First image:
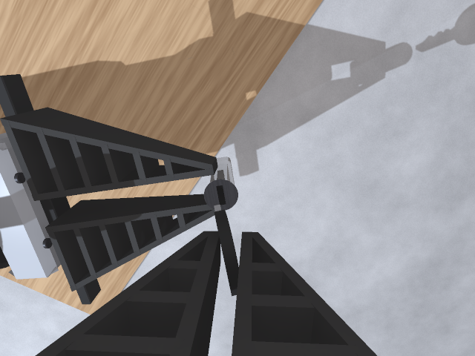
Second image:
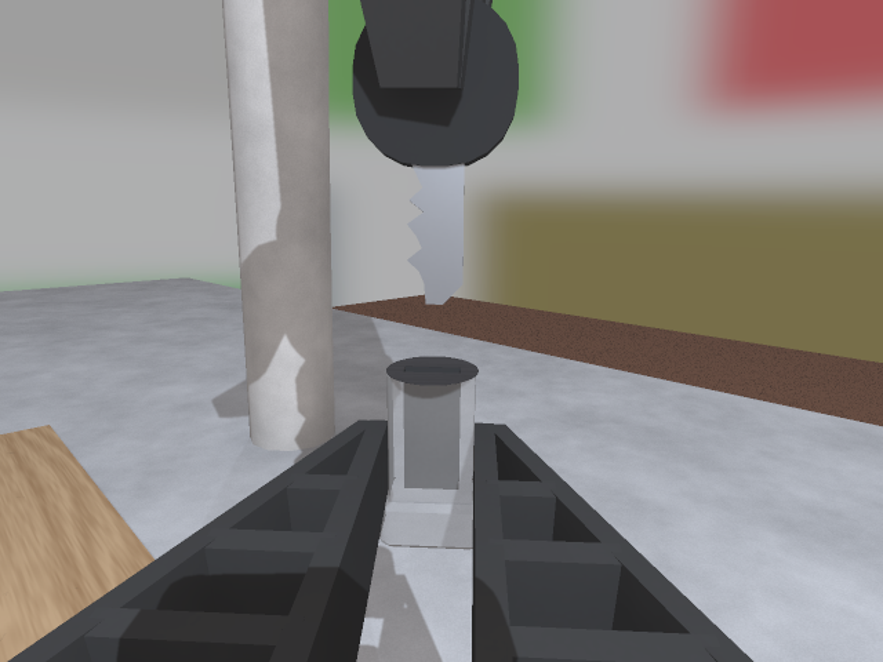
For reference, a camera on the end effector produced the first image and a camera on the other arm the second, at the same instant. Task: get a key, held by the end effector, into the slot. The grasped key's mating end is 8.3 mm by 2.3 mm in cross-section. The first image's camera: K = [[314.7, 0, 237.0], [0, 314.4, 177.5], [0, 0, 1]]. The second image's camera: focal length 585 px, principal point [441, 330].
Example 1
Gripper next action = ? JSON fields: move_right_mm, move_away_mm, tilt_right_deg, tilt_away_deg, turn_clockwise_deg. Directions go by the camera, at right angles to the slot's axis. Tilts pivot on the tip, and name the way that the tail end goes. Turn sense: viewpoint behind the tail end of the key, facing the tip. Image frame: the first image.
{"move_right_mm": 1.2, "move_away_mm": -0.7, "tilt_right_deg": -7, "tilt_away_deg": 2, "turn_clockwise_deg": 1}

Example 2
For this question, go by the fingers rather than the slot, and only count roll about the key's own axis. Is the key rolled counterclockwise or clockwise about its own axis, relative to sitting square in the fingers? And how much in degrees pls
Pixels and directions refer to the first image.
counterclockwise, 9°
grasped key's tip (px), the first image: [217, 207]
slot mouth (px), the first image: [221, 195]
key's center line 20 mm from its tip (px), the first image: [223, 232]
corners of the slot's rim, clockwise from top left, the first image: [216, 186], [222, 185], [226, 204], [219, 205]
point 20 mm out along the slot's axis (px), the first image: [219, 217]
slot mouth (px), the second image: [432, 370]
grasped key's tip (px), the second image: [434, 303]
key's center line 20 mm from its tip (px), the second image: [435, 165]
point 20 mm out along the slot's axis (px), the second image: [432, 239]
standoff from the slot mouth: 10.7 mm
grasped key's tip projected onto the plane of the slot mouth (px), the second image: [434, 372]
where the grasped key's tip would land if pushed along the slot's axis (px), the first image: [218, 196]

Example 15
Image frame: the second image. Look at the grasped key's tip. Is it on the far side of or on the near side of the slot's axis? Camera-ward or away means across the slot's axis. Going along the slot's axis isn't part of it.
near side

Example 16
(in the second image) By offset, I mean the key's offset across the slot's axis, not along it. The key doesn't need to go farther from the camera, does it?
Yes, it does.
